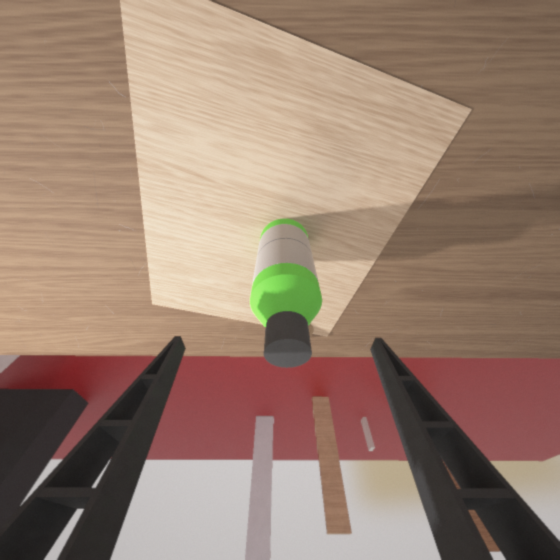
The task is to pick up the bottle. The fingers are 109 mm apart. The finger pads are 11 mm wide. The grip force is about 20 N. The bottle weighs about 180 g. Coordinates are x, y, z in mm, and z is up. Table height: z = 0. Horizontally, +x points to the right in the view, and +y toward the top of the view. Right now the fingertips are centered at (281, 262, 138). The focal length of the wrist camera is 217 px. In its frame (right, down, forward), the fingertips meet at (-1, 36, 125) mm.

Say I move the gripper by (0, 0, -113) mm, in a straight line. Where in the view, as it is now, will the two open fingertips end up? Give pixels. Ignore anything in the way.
(224, 247) and (333, 248)

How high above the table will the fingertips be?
24 mm

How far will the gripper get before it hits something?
About 101 mm
